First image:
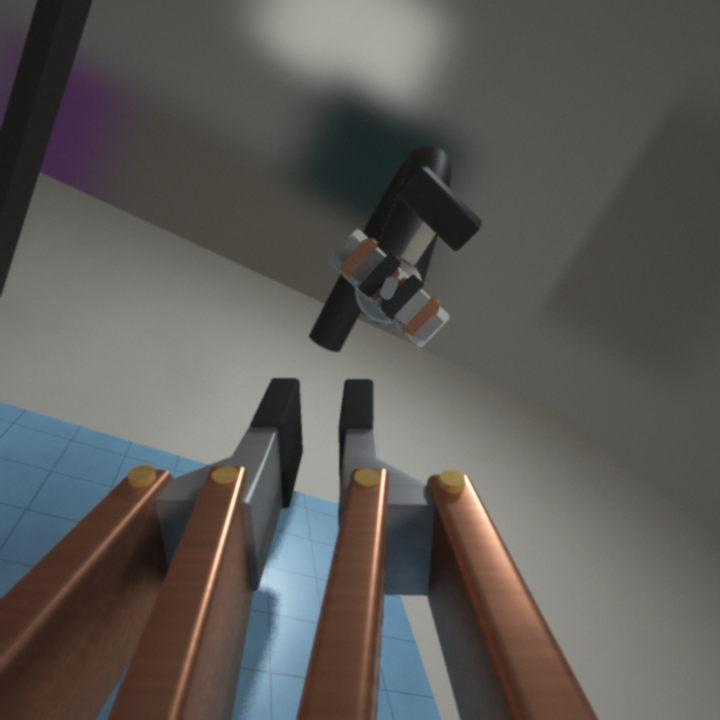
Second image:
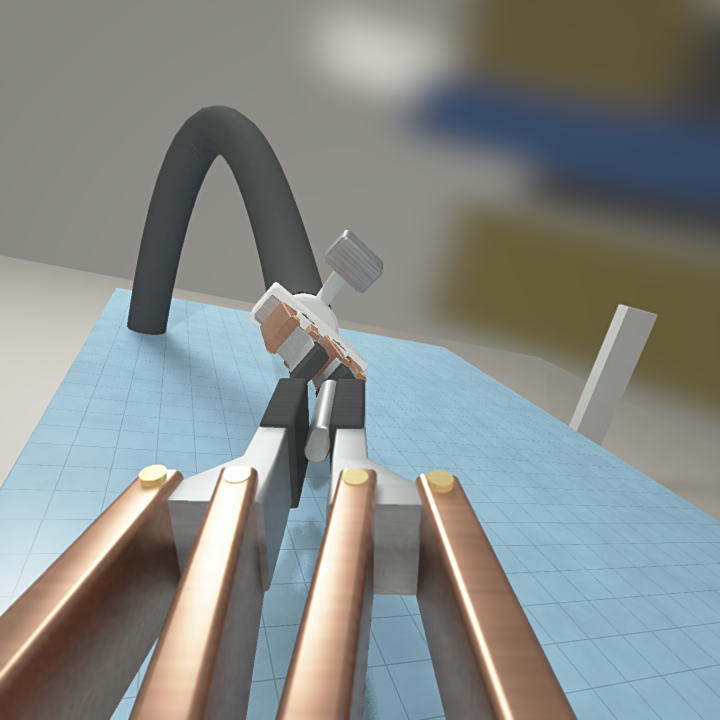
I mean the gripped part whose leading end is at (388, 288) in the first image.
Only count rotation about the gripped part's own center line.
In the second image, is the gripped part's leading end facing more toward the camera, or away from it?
Away
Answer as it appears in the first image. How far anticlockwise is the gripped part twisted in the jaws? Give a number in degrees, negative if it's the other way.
20
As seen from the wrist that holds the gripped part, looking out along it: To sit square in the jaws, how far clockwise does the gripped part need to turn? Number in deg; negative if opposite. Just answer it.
-20
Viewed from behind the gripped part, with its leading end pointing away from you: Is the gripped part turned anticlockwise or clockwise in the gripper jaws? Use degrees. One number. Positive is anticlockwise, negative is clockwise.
-20
